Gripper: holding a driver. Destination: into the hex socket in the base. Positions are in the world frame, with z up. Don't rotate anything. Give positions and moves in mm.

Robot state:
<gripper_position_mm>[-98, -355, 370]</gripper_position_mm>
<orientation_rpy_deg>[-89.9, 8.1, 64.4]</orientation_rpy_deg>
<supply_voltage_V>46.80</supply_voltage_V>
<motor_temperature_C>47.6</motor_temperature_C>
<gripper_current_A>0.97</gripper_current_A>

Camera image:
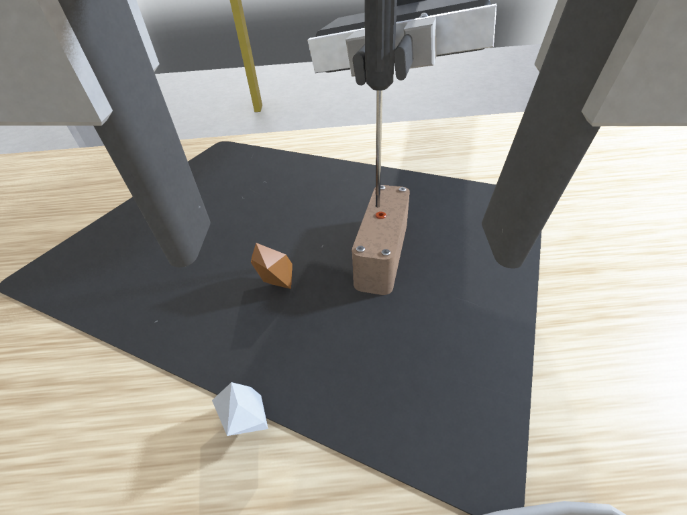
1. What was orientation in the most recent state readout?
[-89.9, 8.1, 64.4]
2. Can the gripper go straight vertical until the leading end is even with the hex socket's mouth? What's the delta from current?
[0, 0, -5]
